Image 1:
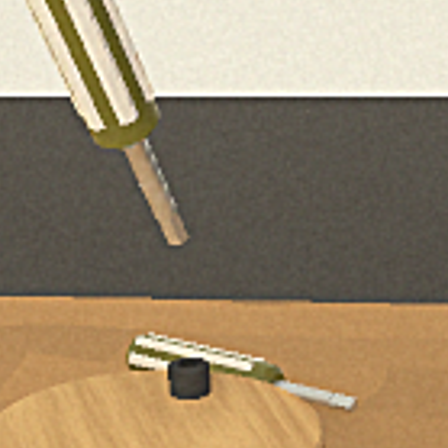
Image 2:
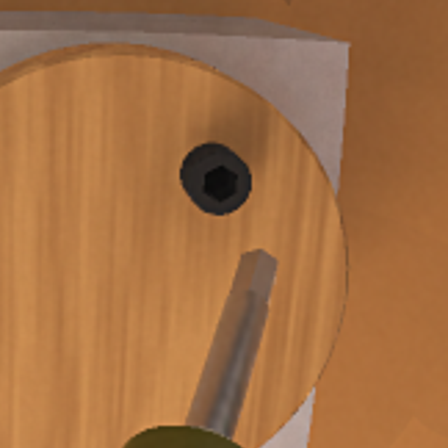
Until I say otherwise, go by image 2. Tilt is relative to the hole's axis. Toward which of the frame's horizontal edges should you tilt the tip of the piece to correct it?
Toward the bottom edge
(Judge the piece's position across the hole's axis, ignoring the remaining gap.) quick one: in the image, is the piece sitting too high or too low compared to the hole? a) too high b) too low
b
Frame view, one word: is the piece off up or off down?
down
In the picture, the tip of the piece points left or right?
right
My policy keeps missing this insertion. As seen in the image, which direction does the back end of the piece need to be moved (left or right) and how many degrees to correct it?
Right, 21 degrees
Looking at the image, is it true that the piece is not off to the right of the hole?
Yes
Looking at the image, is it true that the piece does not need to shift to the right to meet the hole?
No
